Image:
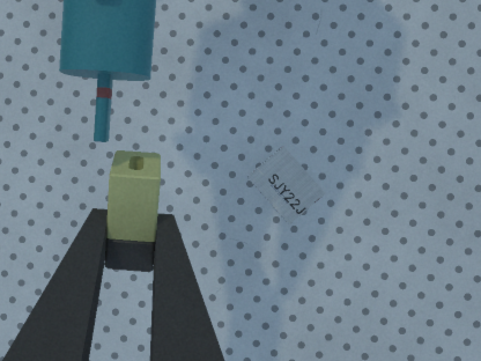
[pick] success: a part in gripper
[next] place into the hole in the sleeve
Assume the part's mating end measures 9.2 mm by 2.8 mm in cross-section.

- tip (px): [101, 141]
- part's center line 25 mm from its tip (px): [108, 28]
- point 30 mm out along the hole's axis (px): [145, 31]
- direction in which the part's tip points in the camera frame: [-0.07, 0.99, 0.07]
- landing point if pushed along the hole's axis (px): [100, 165]
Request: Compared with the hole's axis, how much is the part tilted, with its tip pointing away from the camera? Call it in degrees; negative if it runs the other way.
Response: -15
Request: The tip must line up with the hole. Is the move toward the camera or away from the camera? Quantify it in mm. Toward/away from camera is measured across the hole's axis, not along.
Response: away, 3.0 mm
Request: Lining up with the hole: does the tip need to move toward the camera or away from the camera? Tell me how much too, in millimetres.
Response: away, 3.0 mm
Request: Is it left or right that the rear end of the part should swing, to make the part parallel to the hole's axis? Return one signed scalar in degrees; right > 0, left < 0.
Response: -1
